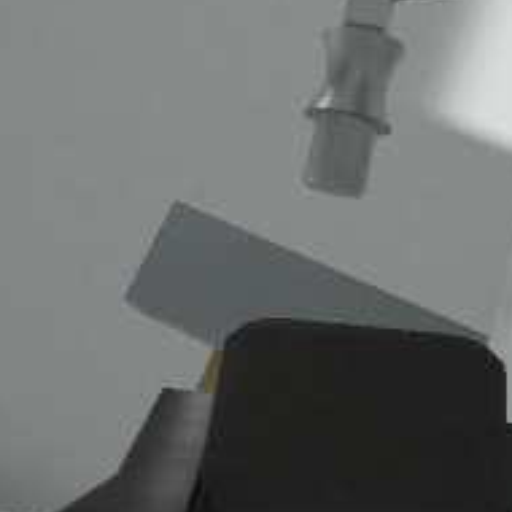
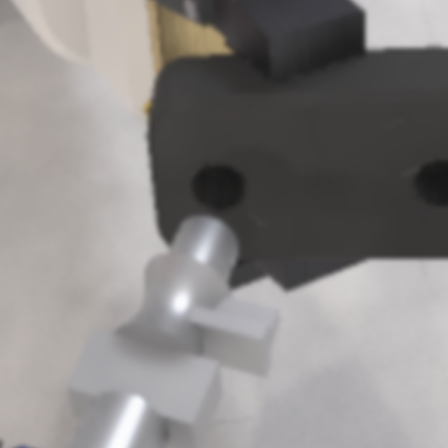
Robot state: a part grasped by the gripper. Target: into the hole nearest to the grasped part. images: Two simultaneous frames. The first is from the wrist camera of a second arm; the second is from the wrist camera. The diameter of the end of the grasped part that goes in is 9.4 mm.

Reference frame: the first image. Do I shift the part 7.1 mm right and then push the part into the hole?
No. Tilt the part's back end 6° left and 17° away from the camera, pivoting on its tip. Then make that move, and push it straight in.
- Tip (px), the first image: x=333, y=189
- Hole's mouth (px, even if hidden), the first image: x=368, y=354
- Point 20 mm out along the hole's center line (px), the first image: x=380, y=208
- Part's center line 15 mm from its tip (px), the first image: x=354, y=91
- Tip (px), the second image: x=209, y=238
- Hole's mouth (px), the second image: x=218, y=188
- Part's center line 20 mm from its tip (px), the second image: x=164, y=343
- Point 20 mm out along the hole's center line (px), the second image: x=216, y=267
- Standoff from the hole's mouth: 21.9 mm
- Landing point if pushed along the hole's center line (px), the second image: x=213, y=154
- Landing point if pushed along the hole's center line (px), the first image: x=313, y=348
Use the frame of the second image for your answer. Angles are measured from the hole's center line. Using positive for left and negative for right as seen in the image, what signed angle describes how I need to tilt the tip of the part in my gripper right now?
16°
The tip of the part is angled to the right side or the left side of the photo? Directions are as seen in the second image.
It is angled to the right side.
